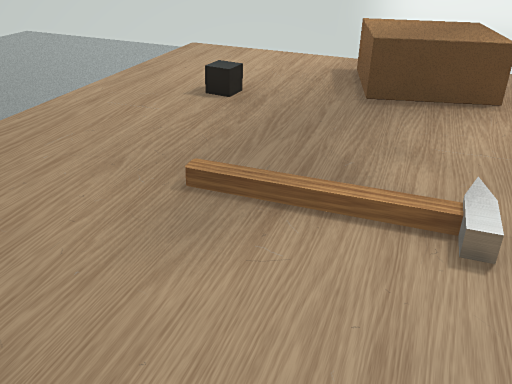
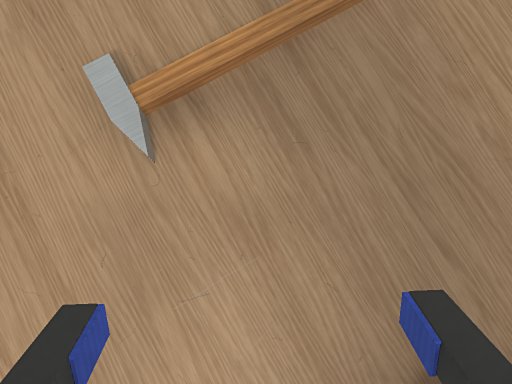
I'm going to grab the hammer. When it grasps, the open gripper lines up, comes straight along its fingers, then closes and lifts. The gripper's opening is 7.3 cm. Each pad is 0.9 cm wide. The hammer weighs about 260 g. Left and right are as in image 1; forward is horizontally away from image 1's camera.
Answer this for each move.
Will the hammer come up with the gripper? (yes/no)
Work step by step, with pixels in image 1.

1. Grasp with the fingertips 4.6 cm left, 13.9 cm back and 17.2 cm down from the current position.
Open fingertips: (404, 186) and (502, 224)
Their height above the table: 1.3 cm
Way in: clear.
The fingers overlap it by 1.2 cm from their tips.
Width at the pads: 3.1 cm
Once gripped, the pads press on it about 15° from head-on.
Weight: about 260 g
Center of mass: (453, 216)
The pads can hold that.
Answer: yes
